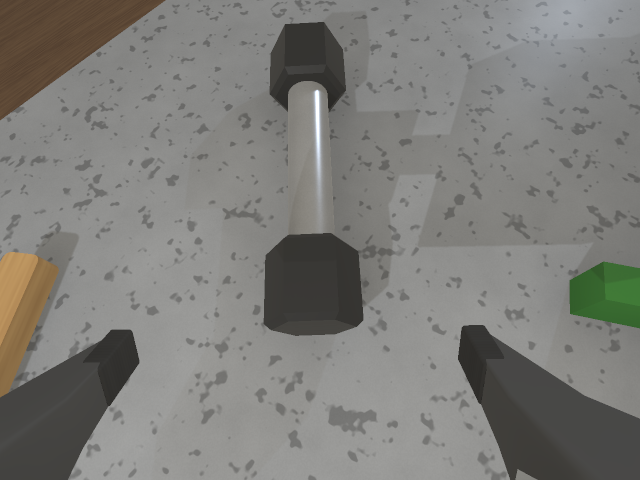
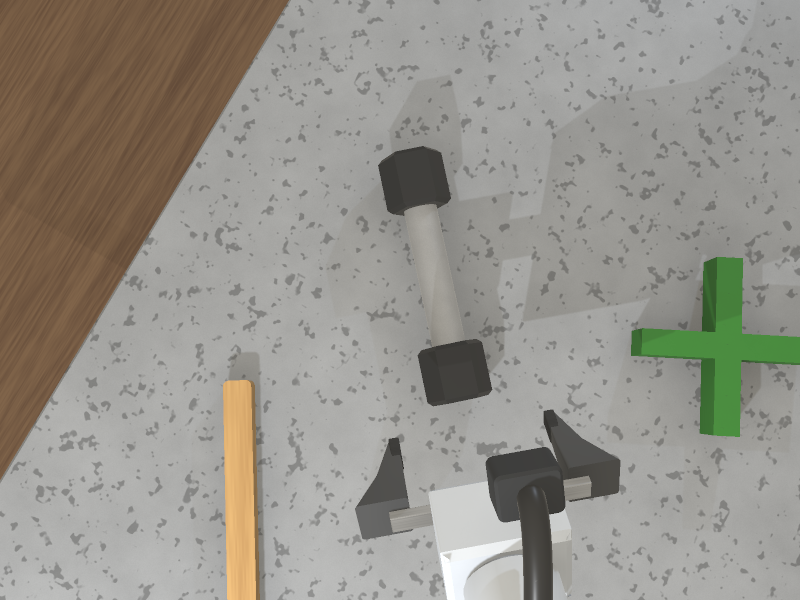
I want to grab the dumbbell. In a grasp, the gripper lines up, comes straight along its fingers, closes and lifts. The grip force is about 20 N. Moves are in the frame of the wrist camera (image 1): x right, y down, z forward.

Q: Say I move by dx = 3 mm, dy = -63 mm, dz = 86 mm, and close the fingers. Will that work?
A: No

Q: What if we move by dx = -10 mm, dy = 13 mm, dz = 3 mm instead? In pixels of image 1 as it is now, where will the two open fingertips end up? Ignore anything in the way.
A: (106, 387) and (419, 385)

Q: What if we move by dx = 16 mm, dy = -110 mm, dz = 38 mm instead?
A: (224, 33) and (465, 24)

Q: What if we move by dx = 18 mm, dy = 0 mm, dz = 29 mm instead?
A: (224, 324) and (481, 321)

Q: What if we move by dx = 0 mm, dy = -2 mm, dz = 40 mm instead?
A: (185, 312) and (421, 308)

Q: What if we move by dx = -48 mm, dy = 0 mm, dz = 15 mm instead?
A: (10, 334) and (292, 330)

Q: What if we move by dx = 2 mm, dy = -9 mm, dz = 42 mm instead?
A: (191, 293) and (425, 290)

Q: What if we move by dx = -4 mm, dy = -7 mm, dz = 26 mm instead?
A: (159, 307) and (420, 303)
